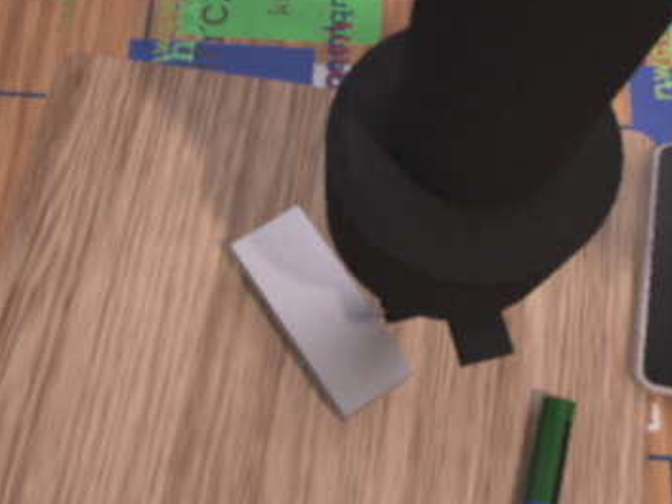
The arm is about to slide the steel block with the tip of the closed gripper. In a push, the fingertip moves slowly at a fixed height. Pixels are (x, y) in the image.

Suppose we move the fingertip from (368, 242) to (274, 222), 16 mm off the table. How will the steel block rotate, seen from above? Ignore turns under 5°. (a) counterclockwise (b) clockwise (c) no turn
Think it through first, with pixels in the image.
In the image, it goes mostly left.
The center of mass is at (321, 315).
The push's line passes above the center of mass.
Pushing left, above the center of mass, turns it counterclockwise.
Answer: a
